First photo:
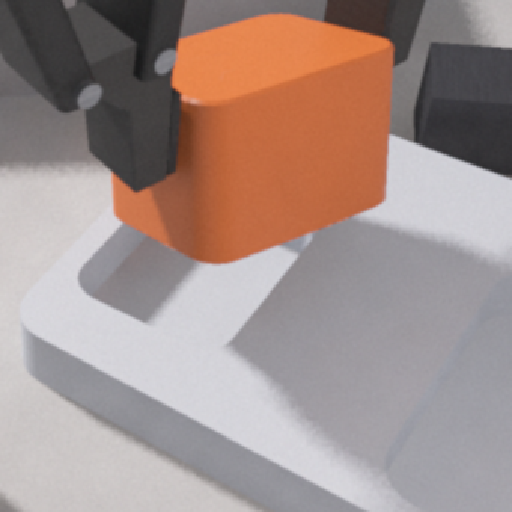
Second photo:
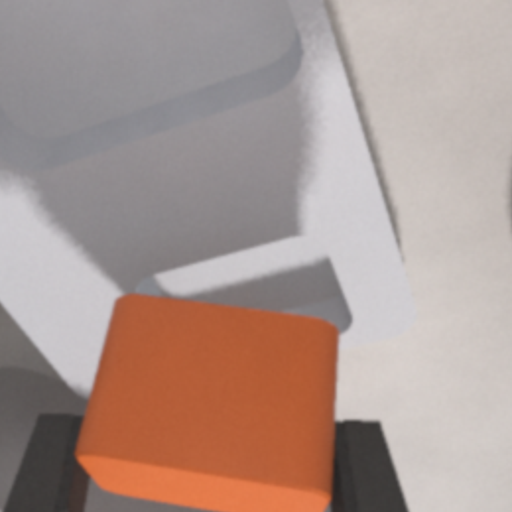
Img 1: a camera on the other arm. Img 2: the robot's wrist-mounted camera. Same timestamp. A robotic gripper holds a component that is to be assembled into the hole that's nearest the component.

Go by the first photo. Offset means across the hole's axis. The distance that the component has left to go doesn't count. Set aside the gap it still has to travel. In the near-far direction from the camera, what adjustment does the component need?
Move it farther from the camera.
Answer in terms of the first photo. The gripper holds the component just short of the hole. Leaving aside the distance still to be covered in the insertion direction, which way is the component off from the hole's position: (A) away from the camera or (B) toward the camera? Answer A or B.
B
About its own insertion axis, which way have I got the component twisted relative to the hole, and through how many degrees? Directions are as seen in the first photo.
Clockwise, through 21 degrees.
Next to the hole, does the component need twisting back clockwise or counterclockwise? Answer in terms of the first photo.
counterclockwise
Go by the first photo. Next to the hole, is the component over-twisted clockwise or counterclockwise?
clockwise
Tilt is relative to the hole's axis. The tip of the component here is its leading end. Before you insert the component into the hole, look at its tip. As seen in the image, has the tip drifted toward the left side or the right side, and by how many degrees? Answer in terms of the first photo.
The right side, 7 degrees
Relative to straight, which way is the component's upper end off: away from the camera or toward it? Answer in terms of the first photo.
Its upper end is off away from the camera.
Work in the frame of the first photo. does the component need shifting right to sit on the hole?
no
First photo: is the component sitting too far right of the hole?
yes
